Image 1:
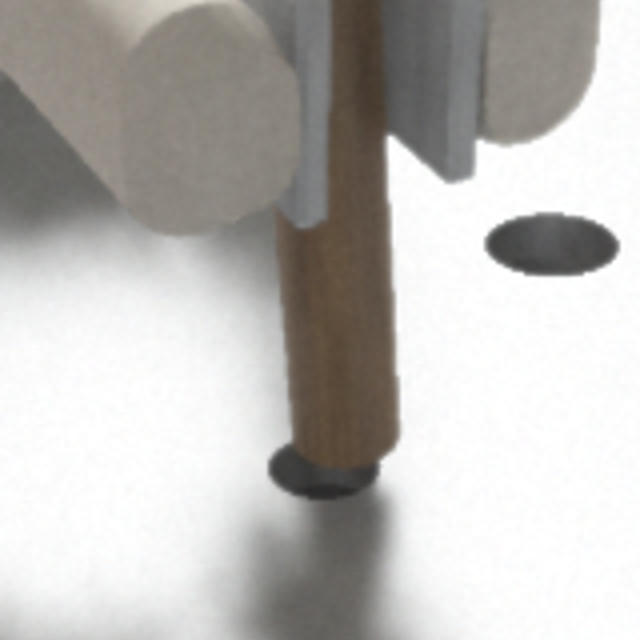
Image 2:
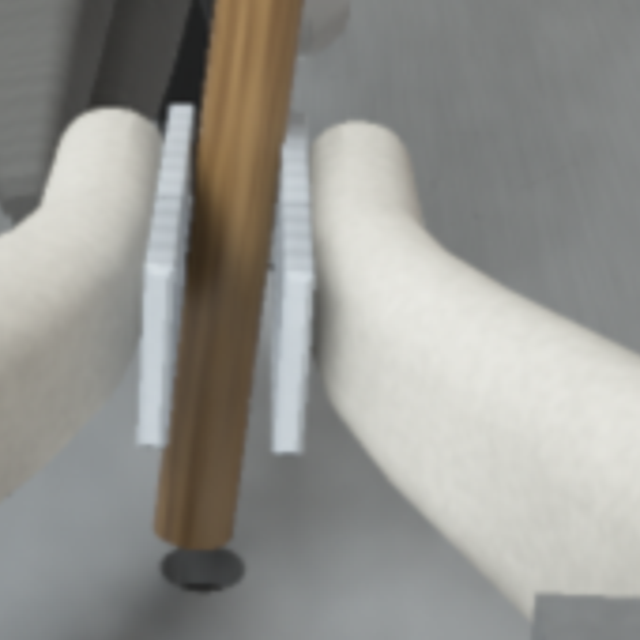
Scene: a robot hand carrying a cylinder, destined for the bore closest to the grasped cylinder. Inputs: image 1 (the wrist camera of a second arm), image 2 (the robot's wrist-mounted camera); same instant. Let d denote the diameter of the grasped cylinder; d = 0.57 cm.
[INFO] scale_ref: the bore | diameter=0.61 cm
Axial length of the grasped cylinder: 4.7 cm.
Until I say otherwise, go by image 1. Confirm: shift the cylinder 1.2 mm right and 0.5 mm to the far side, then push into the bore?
Not yet. That move goes the wrong way. Tilt the cylinder's top 5 deg to the far side, pivoting on its leading end. Shift the cylinder 1.2 mm left and 0.5 mm to the far side. Then slide it straight in.
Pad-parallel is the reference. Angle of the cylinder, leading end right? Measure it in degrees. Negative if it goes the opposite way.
4
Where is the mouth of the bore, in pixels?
x=324, y=466
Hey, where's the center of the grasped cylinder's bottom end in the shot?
x=346, y=433
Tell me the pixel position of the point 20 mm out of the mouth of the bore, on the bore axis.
x=314, y=126
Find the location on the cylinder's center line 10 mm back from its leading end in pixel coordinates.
x=336, y=277
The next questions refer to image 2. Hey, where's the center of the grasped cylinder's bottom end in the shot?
x=192, y=529
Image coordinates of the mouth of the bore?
x=202, y=567
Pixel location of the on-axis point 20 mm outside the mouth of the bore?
x=215, y=311
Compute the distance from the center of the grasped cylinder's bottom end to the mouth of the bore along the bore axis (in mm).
2.4
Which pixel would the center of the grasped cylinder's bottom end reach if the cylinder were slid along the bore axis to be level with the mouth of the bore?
x=191, y=559
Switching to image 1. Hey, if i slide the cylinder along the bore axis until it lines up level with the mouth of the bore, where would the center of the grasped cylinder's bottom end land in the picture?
x=347, y=471
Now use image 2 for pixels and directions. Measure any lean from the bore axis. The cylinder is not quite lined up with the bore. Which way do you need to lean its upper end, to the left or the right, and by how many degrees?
To the left, 4°
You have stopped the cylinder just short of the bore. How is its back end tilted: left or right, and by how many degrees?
Right, 4°
